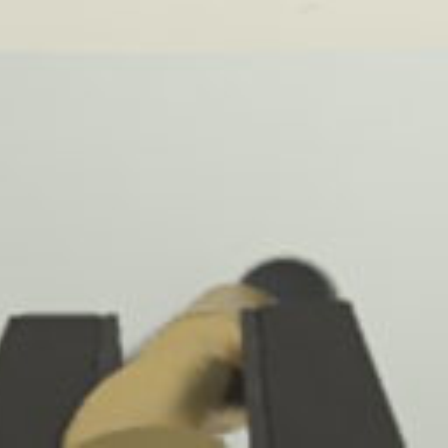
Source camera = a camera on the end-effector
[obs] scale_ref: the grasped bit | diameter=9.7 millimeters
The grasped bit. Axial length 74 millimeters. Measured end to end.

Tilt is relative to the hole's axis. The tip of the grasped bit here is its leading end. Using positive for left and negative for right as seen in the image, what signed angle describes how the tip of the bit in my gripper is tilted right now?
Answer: -4°
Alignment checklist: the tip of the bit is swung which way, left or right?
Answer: right
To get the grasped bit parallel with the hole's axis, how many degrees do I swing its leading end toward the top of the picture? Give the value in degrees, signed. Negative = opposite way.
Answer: -1
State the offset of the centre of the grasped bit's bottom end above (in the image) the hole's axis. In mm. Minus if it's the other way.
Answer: -1.7
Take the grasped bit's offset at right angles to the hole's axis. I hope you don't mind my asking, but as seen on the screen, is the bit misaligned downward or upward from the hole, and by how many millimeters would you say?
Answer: Downward, 1.7 mm
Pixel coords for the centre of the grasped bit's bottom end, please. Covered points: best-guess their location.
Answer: (233,327)
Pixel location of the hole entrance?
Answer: (284,310)
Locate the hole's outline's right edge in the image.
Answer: (339,309)
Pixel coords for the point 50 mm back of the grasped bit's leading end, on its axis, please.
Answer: (186,400)
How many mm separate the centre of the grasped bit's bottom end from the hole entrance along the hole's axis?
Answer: Unclear when looking along the axis: probably 0 to 14 mm. A side view would settle it.
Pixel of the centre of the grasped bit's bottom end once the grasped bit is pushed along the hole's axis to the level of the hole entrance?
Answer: (233,326)
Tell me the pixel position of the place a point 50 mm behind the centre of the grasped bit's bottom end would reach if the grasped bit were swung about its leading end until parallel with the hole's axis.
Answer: (235,383)
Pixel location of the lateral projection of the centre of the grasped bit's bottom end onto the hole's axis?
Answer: (285,312)
